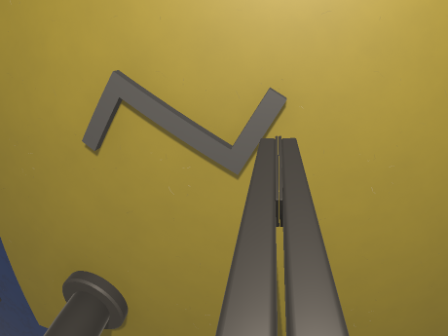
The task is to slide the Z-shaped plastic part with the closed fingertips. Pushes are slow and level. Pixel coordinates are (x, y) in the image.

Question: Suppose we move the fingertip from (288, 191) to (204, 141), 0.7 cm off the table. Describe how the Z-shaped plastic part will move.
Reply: It slides along with almost no turn.
